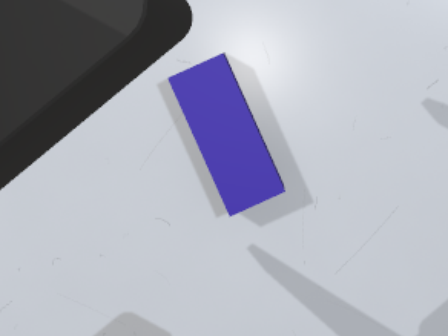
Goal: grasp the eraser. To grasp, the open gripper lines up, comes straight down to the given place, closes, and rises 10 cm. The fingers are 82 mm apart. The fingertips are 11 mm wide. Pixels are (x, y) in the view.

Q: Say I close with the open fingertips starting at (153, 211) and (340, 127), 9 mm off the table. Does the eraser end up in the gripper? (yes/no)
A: yes
